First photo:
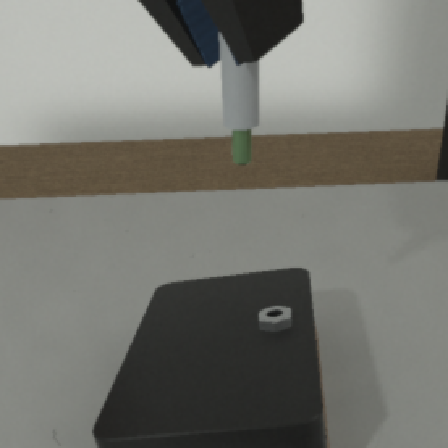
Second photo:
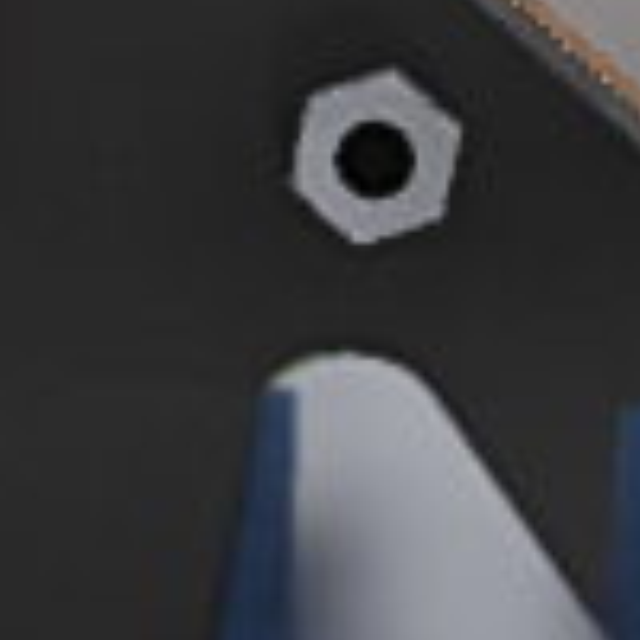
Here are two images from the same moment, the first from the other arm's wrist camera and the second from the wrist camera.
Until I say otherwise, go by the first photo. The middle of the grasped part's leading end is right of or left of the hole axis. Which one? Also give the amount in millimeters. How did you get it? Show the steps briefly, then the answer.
Tip at (242,162), hole at (274,313)
Gap along the axis ≈ 50.5 mm
Pushed straight in, it lands at (264,318)
Its miss has a component of 10.7 px left
Scale that way ≈ 2.98 px/mm
Offset = 10.7 / 2.98 = 3.6 mm
=> left, 3.6 mm
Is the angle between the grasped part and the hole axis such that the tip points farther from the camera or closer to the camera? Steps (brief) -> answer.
If it were straight, the grasped part would be seen about 79° from end-on
It's seen about 69° from end-on
Its back end leans 79 - 69 = 10° closer to the camera, so its tip points farther from the camera
=> farther
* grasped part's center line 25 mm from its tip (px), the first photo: (240,68)
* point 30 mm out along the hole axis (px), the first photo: (263,227)
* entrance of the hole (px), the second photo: (374,159)
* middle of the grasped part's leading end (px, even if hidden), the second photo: (314,401)
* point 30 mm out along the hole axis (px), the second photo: (346,241)
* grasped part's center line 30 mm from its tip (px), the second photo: (413,598)
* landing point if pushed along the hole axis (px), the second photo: (371,219)
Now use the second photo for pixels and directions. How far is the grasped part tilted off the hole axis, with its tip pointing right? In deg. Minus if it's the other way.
-12
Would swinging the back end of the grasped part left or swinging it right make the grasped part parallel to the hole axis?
left
